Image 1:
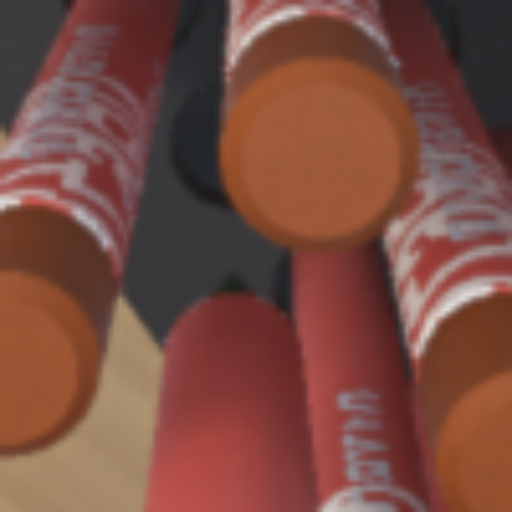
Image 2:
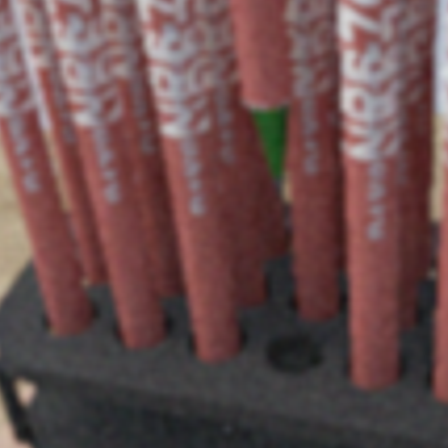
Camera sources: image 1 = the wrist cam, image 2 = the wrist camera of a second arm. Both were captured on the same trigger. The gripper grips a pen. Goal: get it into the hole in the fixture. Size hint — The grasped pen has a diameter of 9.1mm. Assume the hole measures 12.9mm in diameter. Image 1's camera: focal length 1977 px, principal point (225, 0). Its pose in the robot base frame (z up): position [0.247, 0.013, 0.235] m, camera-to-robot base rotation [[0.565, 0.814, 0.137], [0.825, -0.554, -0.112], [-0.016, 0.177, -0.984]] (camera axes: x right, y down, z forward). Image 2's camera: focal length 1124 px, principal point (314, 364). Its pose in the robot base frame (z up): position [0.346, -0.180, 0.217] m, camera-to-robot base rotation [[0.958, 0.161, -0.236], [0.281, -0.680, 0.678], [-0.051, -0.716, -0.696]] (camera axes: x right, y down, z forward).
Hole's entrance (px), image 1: (238, 145)
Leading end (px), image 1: (234, 278)
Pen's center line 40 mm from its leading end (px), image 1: (232, 459)
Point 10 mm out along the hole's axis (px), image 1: (237, 173)
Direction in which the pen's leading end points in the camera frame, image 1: [0.01, -0.11, 0.99]
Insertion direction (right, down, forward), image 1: [0.02, -0.18, 0.98]
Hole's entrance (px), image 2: (295, 352)
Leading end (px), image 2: (282, 198)
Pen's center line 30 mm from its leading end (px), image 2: (264, 51)
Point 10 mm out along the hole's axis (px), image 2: (292, 318)
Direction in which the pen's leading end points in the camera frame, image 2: [0.08, 0.75, 0.65]
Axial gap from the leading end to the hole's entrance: 40.7 mm
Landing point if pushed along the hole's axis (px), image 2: (295, 352)
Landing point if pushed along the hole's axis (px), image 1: (238, 145)
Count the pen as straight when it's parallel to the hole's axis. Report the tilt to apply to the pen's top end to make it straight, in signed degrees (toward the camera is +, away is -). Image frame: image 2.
+3.3°
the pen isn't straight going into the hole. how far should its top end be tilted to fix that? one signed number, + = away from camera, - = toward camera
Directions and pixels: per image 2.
-3.3°
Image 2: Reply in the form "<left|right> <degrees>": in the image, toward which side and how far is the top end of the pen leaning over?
left 1.7
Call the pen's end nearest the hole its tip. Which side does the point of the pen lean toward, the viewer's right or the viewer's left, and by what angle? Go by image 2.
The viewer's right, 1.7°
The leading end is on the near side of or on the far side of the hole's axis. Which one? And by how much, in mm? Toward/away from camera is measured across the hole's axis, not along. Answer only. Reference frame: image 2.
Far side, 0.1 mm
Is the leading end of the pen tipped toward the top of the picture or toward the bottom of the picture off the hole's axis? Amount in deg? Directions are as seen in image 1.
Down, 3.7°
